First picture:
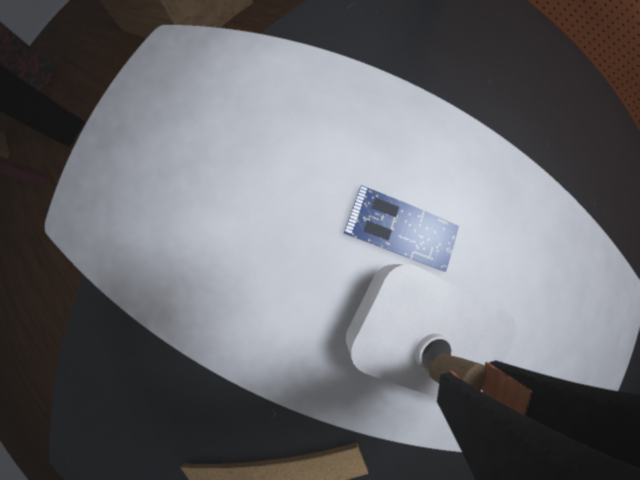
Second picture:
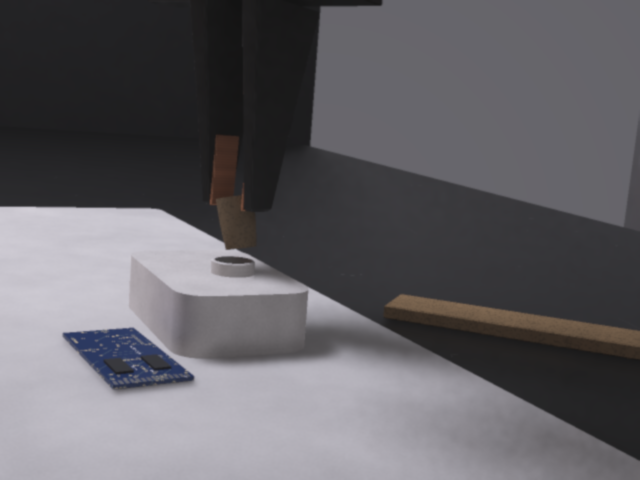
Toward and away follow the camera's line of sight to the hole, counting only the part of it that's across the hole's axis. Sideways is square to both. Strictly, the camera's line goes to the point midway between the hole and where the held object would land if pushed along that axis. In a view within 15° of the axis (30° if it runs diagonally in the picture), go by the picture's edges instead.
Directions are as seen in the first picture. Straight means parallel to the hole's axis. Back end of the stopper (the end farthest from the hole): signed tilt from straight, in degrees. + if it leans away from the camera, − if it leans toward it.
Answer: 11°
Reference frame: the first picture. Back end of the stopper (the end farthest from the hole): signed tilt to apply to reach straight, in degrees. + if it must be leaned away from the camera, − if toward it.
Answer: -11°
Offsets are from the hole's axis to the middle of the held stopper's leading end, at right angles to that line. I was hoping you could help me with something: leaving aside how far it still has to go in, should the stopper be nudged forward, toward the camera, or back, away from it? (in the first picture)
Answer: forward
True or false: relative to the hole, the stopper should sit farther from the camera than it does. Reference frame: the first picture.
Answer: False
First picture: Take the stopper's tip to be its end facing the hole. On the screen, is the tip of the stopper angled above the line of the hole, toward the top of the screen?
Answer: No
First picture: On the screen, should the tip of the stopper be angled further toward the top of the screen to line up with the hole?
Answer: Yes
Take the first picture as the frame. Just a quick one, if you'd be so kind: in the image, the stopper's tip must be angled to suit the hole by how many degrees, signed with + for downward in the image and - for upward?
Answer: -9°
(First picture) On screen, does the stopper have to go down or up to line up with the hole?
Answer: Up
